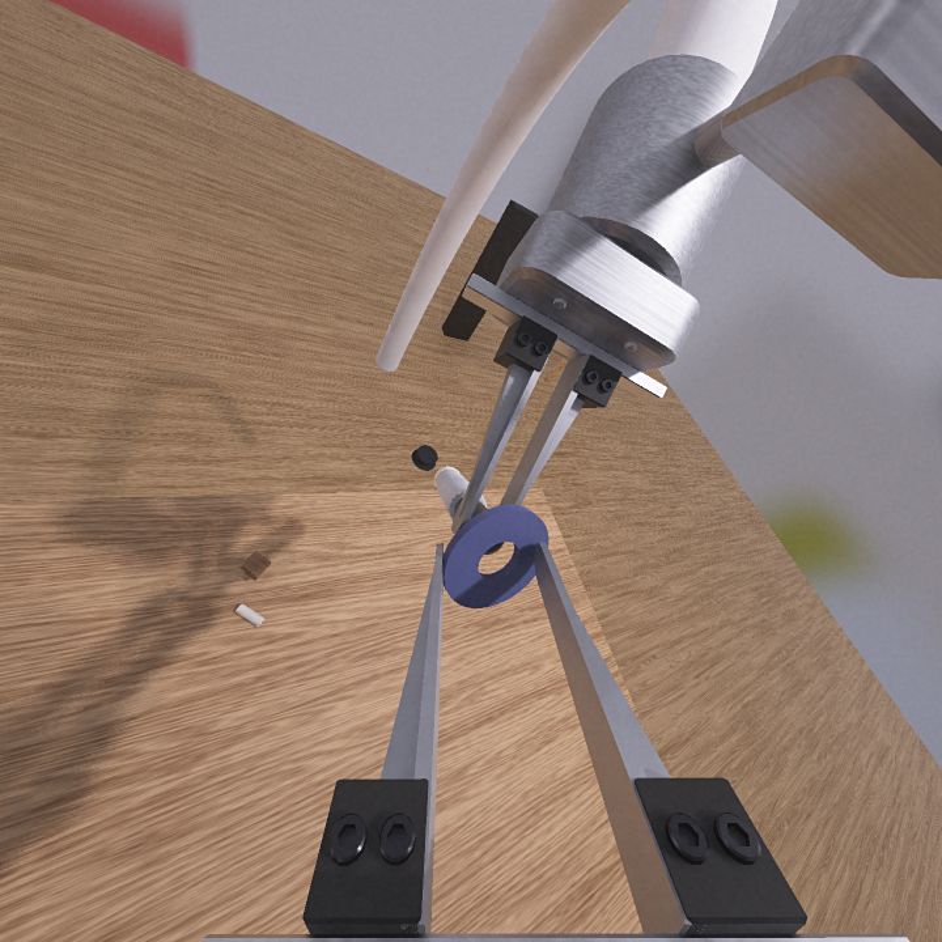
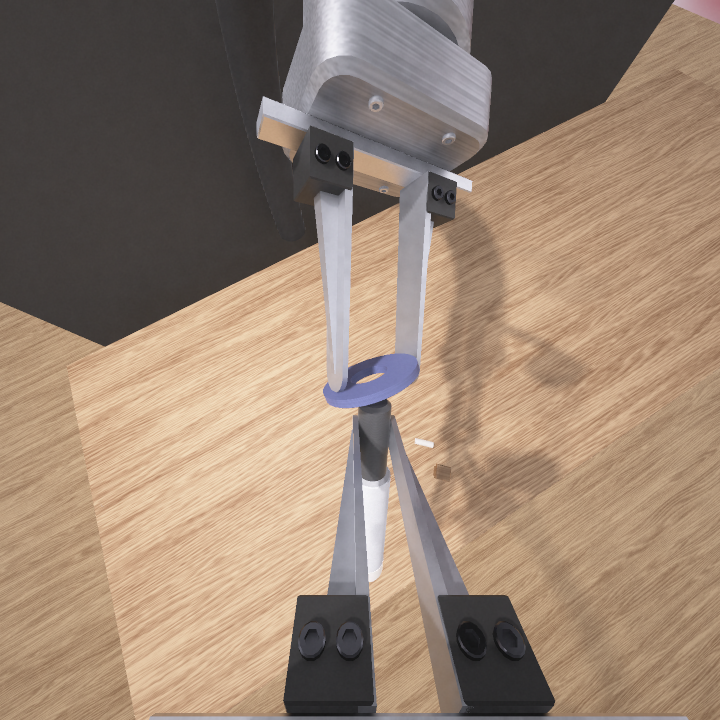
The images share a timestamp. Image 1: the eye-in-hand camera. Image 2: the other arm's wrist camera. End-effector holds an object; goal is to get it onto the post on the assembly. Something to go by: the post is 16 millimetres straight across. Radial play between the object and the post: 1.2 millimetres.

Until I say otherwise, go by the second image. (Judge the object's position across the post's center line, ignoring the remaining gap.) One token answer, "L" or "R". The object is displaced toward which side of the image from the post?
L
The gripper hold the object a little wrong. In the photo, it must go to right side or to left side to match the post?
Right side
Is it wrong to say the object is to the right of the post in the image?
Yes
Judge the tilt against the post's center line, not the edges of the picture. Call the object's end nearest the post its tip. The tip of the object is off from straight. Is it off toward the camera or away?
toward
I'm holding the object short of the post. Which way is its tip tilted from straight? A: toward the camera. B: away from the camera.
A
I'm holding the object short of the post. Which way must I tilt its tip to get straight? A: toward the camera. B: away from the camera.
B
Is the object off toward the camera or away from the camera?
away from the camera
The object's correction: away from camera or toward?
Toward the camera.
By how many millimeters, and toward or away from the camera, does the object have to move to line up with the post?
3 mm toward the camera.
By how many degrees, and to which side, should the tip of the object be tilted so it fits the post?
21° to the left
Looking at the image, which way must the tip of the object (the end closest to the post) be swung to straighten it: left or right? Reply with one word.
left
